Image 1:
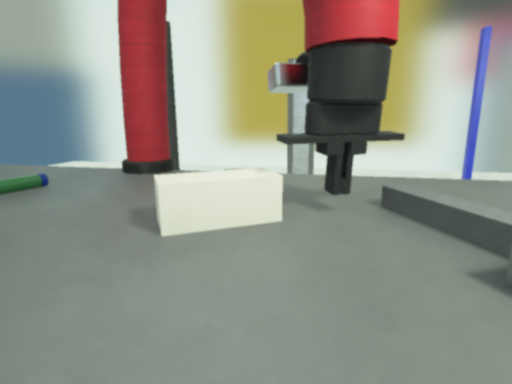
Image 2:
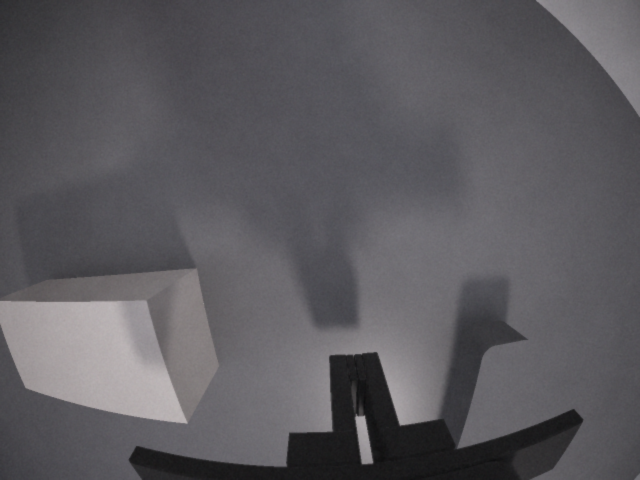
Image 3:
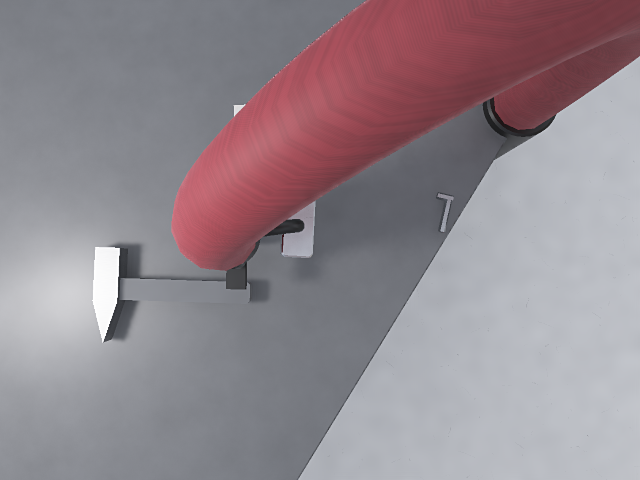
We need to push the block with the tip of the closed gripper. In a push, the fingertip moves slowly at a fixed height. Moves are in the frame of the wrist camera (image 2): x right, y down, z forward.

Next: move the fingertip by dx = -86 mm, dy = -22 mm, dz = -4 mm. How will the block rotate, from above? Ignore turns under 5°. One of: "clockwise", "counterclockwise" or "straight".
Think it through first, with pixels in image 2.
The push goes from (353, 373) to (130, 310).
In image 2, it goes mostly left.
The center of mass is at (93, 337).
The push's line passes above the center of mass.
Pushing left, above the center of mass, turns it counterclockwise.
Answer: counterclockwise

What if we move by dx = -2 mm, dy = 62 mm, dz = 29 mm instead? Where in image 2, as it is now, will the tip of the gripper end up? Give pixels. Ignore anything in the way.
(339, 450)

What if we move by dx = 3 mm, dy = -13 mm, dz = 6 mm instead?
(359, 334)

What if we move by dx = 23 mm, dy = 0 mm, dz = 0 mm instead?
(413, 369)

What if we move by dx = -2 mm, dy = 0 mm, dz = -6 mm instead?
(349, 379)
